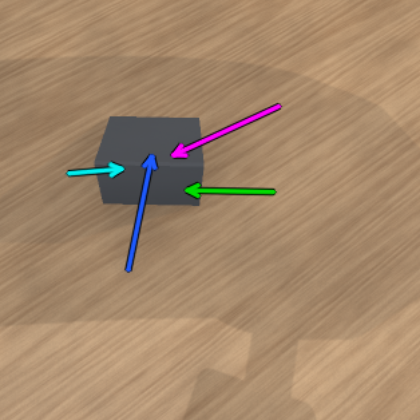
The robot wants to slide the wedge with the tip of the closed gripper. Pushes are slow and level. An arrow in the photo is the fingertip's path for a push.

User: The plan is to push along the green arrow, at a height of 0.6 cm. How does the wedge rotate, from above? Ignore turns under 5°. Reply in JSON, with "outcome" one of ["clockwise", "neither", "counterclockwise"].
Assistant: {"outcome": "clockwise"}
